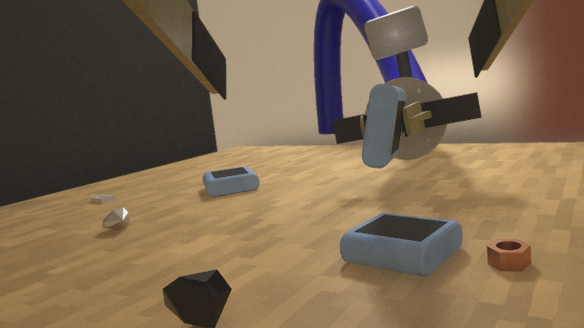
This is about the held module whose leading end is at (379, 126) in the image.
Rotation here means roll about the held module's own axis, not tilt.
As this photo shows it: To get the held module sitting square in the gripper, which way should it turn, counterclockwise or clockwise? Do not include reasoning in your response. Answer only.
counterclockwise
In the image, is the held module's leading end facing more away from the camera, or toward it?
toward
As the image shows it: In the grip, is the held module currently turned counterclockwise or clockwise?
clockwise
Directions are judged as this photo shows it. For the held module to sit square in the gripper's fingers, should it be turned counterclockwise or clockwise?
counterclockwise
